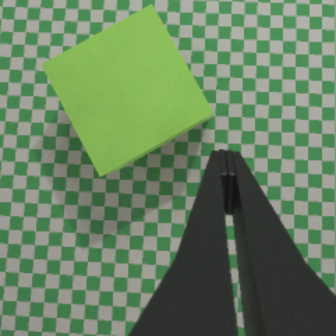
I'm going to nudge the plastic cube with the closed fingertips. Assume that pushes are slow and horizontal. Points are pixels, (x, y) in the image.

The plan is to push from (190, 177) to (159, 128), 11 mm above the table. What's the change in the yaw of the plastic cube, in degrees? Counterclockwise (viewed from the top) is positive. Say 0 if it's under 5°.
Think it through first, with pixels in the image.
In the image, it goes mostly up.
The center of mass is at (135, 95). Projected to the push's height, it's at (140, 98).
The push's line passes through the center of mass.
Pushing up, through the center of mass, slides it with almost no turn.
Answer: 0
